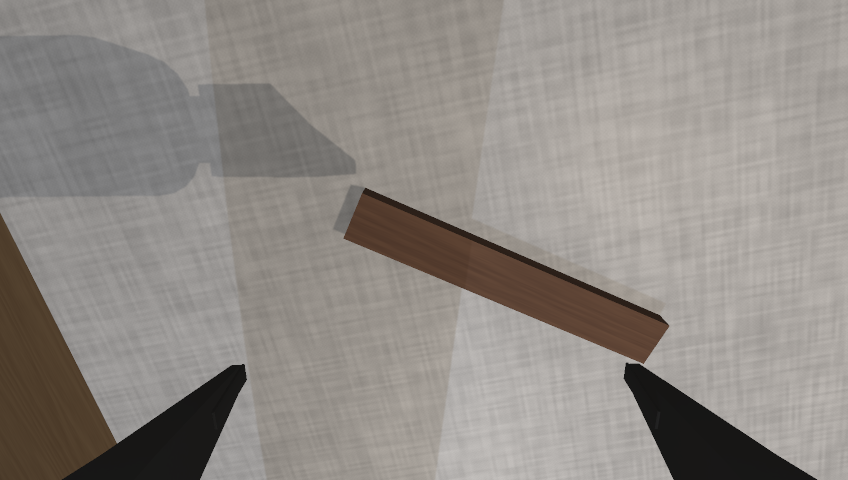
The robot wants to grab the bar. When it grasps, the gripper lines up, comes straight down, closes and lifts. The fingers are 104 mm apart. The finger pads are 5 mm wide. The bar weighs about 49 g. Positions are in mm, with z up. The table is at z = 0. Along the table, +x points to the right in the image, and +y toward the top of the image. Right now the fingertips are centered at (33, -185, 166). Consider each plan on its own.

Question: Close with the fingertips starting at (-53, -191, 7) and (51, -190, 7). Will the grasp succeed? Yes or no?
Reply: No

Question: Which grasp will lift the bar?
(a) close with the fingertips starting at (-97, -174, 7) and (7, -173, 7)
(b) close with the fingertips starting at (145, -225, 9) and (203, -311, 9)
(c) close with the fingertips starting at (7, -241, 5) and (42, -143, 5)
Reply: (c)

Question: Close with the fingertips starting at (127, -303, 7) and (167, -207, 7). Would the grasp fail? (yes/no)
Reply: no

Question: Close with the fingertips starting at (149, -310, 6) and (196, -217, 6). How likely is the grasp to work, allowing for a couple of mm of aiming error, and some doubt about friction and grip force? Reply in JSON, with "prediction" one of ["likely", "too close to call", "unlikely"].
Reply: {"prediction": "too close to call"}

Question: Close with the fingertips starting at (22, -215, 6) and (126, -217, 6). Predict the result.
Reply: A finger hits the bar on the way in.

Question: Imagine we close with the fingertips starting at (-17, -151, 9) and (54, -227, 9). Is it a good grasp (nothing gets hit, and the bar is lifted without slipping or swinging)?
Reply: No

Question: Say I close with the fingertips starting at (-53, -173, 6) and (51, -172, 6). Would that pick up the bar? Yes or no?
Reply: No

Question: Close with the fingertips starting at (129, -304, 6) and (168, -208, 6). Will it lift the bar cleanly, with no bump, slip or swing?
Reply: Yes.
